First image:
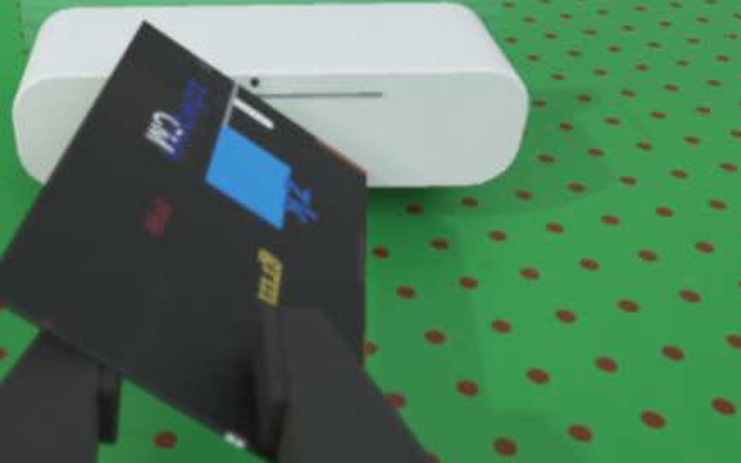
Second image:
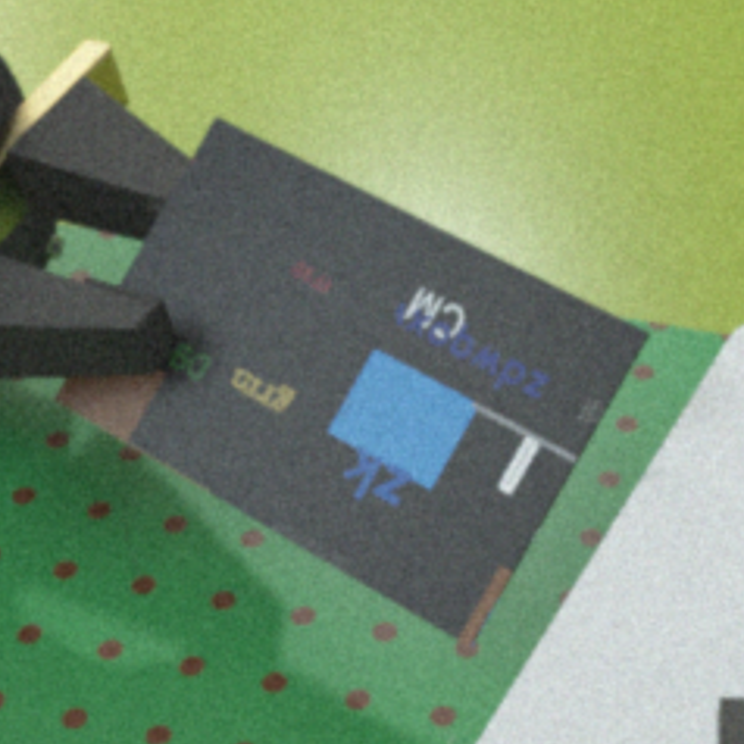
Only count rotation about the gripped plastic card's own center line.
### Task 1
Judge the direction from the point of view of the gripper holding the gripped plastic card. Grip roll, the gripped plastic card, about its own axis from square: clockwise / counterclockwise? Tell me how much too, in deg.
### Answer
30° clockwise
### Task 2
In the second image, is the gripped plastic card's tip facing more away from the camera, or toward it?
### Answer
Toward
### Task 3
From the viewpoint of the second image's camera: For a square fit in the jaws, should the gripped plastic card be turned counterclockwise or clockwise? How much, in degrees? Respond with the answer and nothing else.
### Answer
30° clockwise
